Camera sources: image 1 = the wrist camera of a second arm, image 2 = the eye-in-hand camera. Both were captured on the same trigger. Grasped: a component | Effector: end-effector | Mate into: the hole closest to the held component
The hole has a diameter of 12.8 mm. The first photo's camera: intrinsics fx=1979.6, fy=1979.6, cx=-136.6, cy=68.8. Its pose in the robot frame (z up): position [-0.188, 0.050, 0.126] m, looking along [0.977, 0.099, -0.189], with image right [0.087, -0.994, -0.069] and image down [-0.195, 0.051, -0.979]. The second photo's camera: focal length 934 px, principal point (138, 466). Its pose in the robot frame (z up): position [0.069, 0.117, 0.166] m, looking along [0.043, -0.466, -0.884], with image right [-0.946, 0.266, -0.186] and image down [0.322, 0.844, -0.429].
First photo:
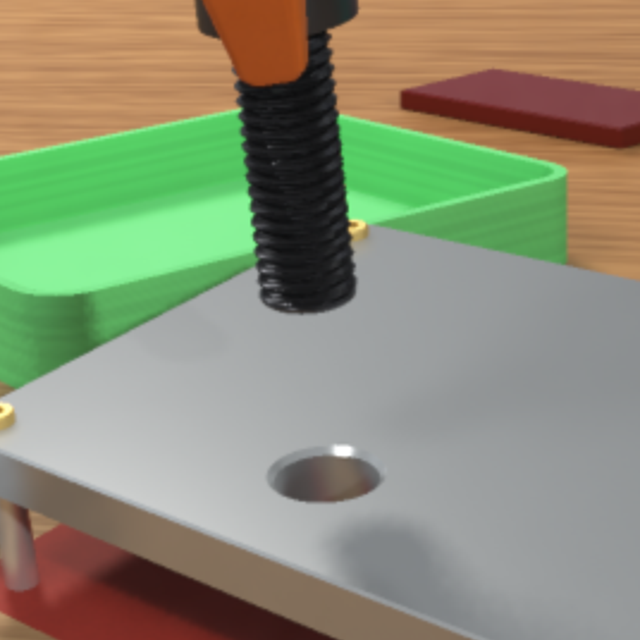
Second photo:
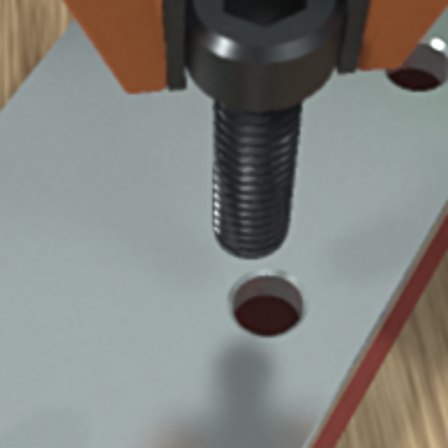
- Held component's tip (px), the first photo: (308, 295)
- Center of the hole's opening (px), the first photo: (326, 473)
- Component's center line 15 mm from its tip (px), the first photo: (295, 180)
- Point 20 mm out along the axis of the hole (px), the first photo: (308, 324)
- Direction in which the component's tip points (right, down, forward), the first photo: [0.16, 0.95, 0.27]
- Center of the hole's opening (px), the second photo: (267, 302)
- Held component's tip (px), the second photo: (250, 230)
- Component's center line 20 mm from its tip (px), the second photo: (255, 140)
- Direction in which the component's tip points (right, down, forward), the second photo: [0.08, 0.38, 0.92]
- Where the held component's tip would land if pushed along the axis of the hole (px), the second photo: (247, 305)
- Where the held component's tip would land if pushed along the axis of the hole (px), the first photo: (327, 459)
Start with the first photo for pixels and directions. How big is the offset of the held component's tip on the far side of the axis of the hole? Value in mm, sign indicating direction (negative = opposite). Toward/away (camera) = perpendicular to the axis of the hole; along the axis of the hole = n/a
3.7
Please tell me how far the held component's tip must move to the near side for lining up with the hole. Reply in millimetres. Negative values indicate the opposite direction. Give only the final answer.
3.7
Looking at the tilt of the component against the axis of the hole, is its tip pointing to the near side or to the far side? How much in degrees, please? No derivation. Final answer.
0°
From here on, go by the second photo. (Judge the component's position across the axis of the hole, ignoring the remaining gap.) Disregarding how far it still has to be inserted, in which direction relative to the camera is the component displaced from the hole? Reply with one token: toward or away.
toward
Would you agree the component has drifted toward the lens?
Yes
